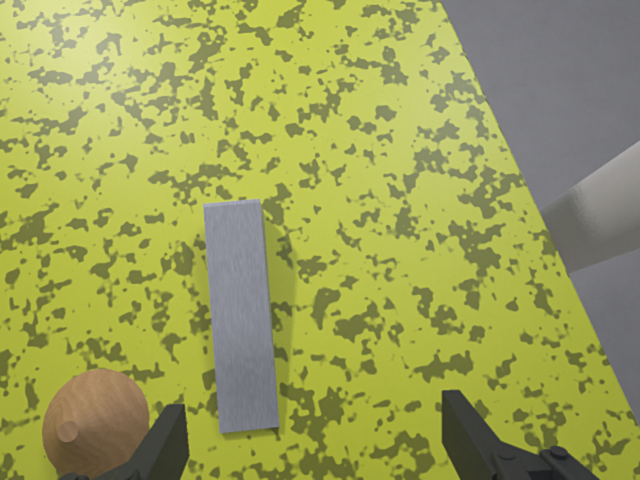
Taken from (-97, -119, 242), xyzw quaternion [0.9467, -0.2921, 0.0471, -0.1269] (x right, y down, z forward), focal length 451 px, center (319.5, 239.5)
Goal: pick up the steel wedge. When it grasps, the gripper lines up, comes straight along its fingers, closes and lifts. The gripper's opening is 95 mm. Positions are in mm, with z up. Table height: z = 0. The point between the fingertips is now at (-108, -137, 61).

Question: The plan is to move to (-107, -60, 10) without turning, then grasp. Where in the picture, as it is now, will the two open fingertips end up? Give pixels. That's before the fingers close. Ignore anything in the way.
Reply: (140, 283) and (323, 275)

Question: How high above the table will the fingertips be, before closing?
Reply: 10 mm

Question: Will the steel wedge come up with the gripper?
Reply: Yes
